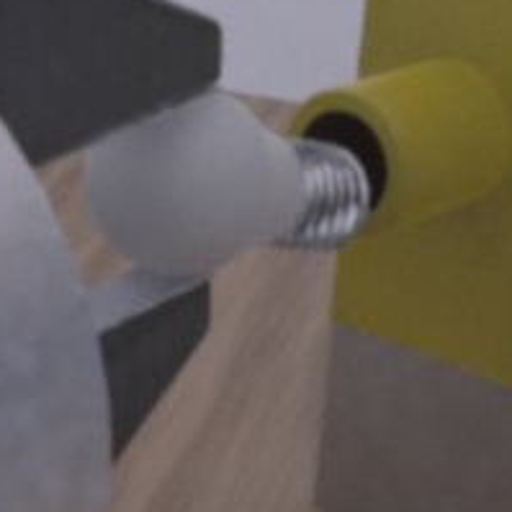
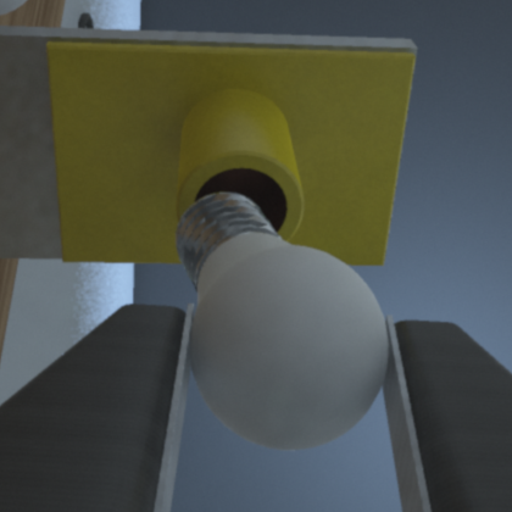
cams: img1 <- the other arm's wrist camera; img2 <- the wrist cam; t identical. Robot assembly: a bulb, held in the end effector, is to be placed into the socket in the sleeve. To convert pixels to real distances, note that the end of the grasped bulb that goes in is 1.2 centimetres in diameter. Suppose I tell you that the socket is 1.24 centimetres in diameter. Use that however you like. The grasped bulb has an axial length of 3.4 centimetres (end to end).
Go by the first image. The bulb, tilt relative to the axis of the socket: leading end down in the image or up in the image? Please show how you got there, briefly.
Leading end at (327, 199)
30 mm back along its center line: (145, 173)
If it were straight, that would be at (149, 258)
The difference has a component of 82.1 px up in the image
At about 10.07 px/mm, that's 82.1 / 10.07 = 8.2 mm
Its rear end leans asin(8.2 / 30) = 16° that way, so its leading end points down in the image
Answer: Down
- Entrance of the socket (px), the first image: (342, 165)
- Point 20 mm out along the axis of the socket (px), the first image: (228, 200)
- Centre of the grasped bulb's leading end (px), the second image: (218, 232)
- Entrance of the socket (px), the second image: (240, 209)
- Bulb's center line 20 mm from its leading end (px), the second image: (272, 318)
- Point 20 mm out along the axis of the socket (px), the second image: (247, 304)
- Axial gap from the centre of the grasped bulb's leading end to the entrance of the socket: 3.7 mm
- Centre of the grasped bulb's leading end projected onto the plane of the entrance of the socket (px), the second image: (218, 216)
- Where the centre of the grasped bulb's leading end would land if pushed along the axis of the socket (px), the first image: (347, 192)
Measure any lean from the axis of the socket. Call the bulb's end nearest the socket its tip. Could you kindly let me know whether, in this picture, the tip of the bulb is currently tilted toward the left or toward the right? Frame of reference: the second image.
The tip is tilted toward the left.
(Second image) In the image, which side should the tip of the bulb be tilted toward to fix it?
Right
